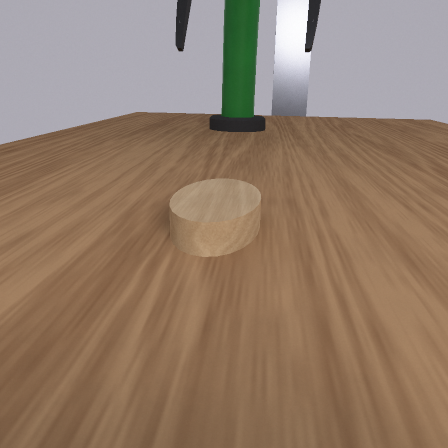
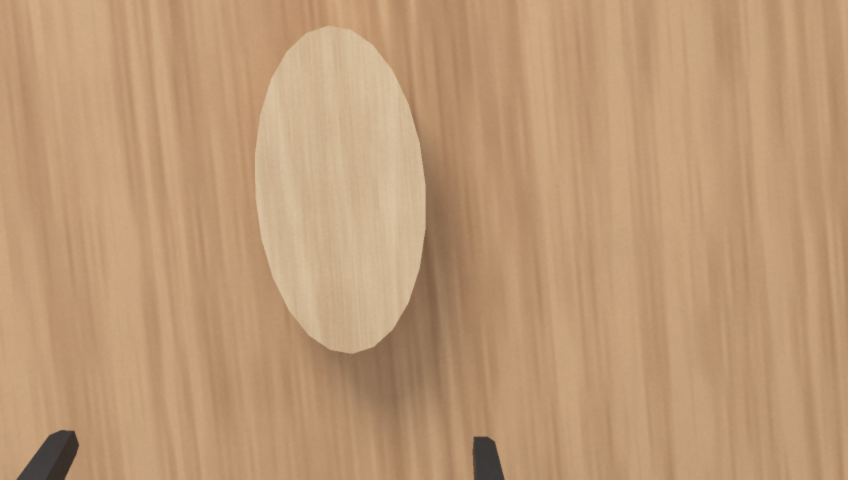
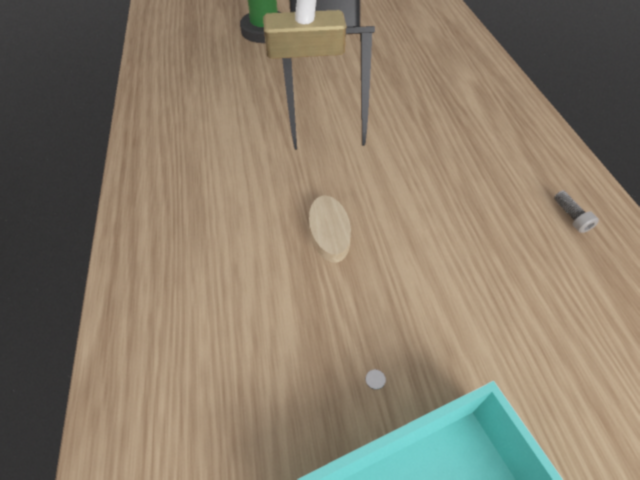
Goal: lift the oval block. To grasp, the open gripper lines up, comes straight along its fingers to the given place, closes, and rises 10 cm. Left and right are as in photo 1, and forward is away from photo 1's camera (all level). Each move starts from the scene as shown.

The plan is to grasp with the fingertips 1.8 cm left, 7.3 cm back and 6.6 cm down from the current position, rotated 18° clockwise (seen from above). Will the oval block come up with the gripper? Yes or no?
No

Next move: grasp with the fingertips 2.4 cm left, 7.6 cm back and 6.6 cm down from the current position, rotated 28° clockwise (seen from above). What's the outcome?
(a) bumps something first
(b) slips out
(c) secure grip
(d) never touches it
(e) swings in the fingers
d

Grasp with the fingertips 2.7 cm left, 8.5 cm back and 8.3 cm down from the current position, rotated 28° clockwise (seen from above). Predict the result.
A finger catches its edge, and pushes it aside.

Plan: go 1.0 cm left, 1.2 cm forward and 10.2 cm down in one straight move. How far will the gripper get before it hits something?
About 9.2 cm

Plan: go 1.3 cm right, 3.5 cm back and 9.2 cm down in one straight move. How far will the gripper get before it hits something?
About 8.0 cm

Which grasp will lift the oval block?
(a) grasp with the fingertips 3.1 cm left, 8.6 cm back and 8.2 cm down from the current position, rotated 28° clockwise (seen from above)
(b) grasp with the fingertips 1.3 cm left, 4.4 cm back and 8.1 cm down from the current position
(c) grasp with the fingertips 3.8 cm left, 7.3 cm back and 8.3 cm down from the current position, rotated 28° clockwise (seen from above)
(b)

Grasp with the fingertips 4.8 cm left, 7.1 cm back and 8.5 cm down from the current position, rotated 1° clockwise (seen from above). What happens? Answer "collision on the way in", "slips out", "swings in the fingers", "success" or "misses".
collision on the way in

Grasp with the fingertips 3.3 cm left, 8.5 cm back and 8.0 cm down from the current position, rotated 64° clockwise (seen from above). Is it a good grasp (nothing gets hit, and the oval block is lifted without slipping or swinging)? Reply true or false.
false

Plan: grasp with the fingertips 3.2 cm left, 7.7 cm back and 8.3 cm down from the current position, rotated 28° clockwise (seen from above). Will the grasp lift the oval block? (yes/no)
no

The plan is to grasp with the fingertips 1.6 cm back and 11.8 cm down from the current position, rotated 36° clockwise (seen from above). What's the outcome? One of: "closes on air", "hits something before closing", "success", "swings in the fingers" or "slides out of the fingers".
hits something before closing
